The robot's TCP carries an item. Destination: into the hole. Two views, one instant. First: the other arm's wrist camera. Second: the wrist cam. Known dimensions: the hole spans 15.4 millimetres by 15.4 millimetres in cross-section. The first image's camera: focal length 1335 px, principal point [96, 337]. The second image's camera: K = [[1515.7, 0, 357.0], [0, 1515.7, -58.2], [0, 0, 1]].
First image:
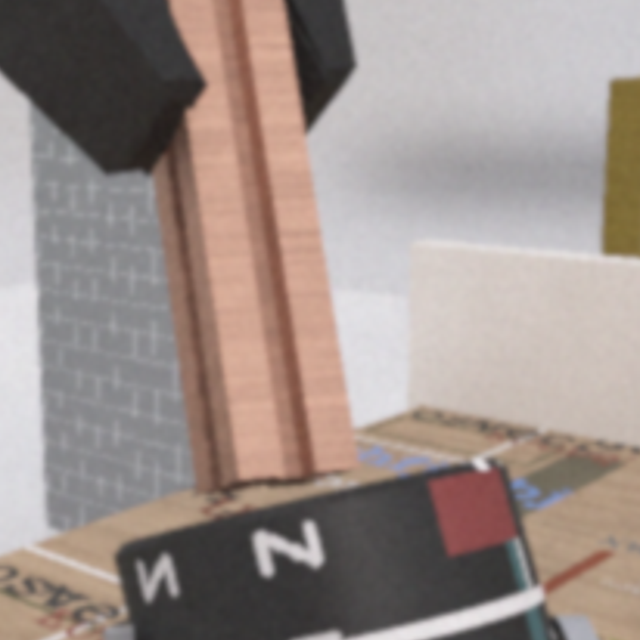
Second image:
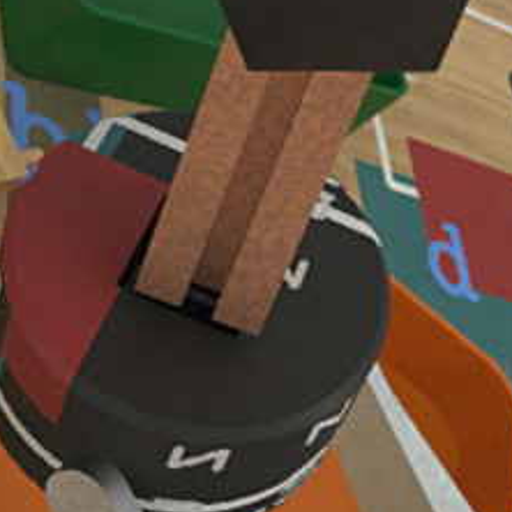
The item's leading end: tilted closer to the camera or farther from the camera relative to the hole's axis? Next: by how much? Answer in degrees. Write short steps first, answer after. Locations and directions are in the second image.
Leading end at [212, 266]
20 mm back along its center line: [260, 146]
If it were straight, that would be at [256, 158]
The difference has a component of 14.0 px farther from the camera
At about 6.77 px/mm, that's 14.0 / 6.77 = 2.1 mm
Its back end leans asin(2.1 / 20) = 6° that way, so its leading end points closer to the camera
Answer: 6° closer
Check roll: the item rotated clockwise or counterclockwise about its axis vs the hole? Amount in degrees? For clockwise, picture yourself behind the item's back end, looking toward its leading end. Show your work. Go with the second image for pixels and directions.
Across its leading end, its midline runs from [152, 244] to [272, 289]
Matched to the hole, that would run from [154, 240] to [271, 292]
So it's rolled about 4° counterclockwise
Answer: 4° counterclockwise
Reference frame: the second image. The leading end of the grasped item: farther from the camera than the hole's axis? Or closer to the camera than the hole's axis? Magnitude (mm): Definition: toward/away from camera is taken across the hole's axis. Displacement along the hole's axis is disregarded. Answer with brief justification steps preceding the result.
The second image: leading end at [212, 266], hole at [198, 264]
The first image: leading end at [275, 482], hole at [292, 505]
Let g be the gap along the axis, d the offset away from the second image's camera, and s the offset to the right in the second image
s ≈ 1.6 mm
In the second image it looks 0.3 mm out along the axis: 0.62 g + 0.79 d - 0.01 s = 0.3
In the first image it looks 3.1 mm out along the axis: 1.0 g - 0.01 d + 0.02 s = 3.1
Solving: g = 3.0 mm, d = -2.0 mm
Answer: 2.0 mm closer
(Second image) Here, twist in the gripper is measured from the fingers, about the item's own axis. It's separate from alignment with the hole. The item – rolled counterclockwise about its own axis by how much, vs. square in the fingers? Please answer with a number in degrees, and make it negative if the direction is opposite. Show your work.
Across its leading end, its midline runs from [152, 244] to [272, 289]
Square in the fingers, that would run from [150, 254] to [274, 278]
So it's rolled about 13° clockwise
Answer: -13
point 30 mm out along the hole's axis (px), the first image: [233, 270]
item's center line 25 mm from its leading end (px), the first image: [245, 282]
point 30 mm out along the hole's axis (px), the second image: [263, 98]
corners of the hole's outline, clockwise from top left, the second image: [164, 193], [277, 244], [235, 339], [114, 285]
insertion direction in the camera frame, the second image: [-0.30, 0.72, 0.62]
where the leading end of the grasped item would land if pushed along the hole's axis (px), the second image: [206, 281]
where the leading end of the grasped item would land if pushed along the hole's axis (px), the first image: [282, 507]
